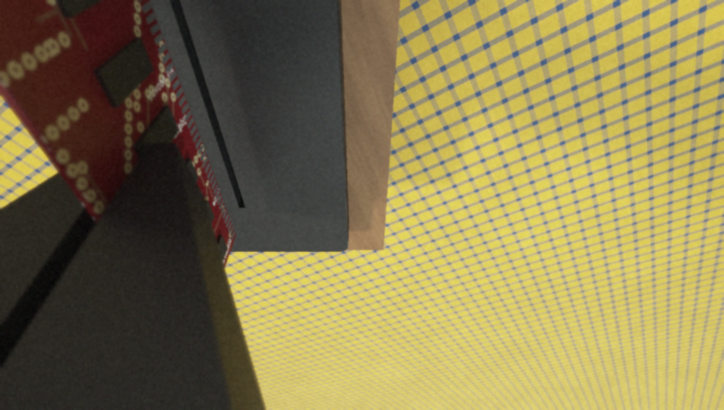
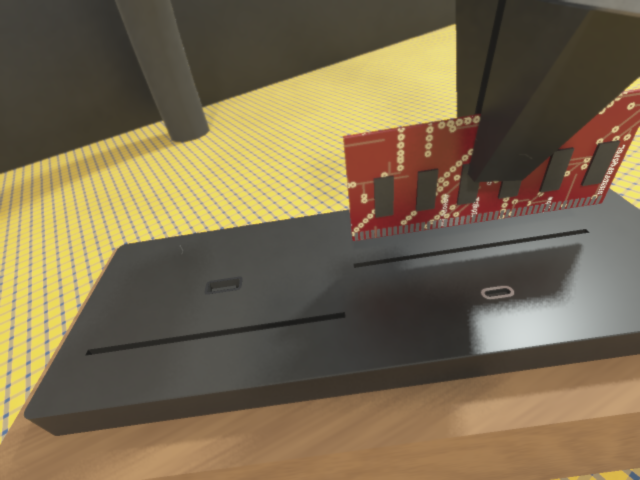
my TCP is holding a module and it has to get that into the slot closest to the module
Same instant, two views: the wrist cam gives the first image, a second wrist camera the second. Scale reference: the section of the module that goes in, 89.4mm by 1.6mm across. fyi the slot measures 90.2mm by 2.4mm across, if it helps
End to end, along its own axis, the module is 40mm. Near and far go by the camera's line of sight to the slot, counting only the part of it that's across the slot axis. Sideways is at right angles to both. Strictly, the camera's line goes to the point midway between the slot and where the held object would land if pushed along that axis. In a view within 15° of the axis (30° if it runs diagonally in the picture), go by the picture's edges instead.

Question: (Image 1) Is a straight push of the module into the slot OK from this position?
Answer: Yes. It's lined up and straight, so guide it straight in.
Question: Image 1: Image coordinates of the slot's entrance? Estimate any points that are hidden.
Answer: (204, 91)
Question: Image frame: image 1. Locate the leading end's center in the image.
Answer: (189, 115)
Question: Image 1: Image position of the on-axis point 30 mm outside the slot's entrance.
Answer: (160, 156)
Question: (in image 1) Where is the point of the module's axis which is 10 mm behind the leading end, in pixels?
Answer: (174, 138)
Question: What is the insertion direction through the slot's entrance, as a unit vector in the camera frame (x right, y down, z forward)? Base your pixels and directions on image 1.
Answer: [0.00, -0.70, 0.72]
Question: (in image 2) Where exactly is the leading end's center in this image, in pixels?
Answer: (475, 221)
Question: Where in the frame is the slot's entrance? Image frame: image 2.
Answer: (469, 248)
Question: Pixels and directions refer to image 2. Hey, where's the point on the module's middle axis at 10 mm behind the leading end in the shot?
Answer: (479, 198)
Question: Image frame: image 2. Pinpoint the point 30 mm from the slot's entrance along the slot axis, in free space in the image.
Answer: (483, 180)
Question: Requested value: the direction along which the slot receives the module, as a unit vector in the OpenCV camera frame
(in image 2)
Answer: [0.13, 0.75, 0.64]
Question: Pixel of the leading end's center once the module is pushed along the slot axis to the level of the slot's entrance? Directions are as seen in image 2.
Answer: (469, 247)
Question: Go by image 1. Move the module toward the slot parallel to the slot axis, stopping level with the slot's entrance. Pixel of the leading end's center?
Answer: (205, 91)
